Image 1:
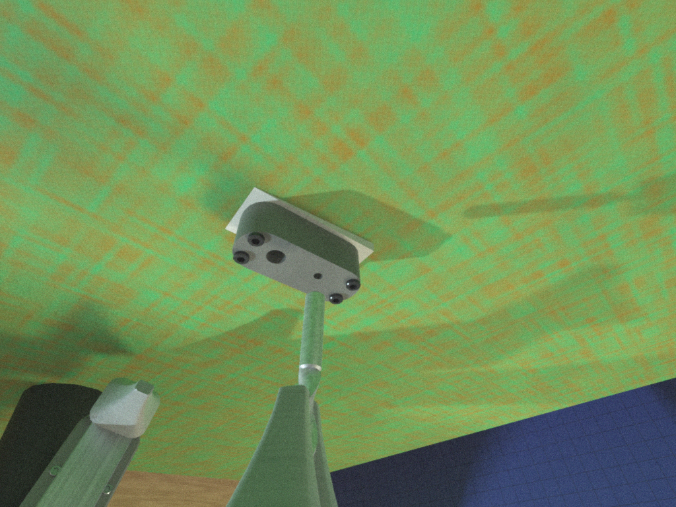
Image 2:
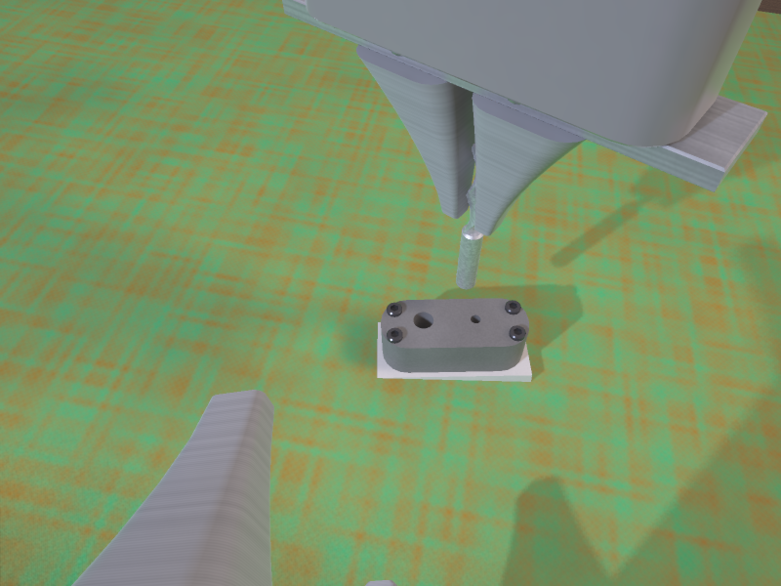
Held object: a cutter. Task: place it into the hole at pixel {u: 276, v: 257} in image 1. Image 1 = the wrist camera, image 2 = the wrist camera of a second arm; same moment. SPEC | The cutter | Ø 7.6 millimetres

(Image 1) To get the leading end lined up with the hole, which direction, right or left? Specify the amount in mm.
Left, 17 mm
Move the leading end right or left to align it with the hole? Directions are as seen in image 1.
Left
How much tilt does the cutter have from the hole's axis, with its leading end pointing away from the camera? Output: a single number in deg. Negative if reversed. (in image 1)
-3
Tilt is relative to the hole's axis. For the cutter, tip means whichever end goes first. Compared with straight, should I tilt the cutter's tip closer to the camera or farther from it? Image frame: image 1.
Farther from the camera.
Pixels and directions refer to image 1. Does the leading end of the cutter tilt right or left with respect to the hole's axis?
Right
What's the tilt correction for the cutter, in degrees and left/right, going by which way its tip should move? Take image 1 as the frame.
2° left
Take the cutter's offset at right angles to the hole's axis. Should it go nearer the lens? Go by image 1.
Yes
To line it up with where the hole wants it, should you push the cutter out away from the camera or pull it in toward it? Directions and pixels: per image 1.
Pull in
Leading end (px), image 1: (315, 295)
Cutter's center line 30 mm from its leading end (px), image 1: (310, 370)
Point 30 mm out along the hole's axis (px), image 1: (267, 319)
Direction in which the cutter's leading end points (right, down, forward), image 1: [0.02, -0.76, 0.65]
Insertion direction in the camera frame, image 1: [-0.01, -0.72, 0.69]
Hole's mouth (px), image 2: (423, 320)
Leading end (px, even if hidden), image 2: (465, 282)
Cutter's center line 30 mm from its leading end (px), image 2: (473, 230)
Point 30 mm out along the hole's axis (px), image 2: (425, 270)
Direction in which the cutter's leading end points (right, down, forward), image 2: [0.02, 0.58, 0.82]
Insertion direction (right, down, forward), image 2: [0.02, 0.63, 0.78]
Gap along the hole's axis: 16 mm
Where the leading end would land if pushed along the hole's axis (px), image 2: (462, 307)
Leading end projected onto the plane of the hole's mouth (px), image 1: (316, 264)
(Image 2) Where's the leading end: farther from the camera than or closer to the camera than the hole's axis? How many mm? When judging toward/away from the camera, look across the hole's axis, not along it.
Farther, 8 mm
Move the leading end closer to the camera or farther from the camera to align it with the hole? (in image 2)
Closer
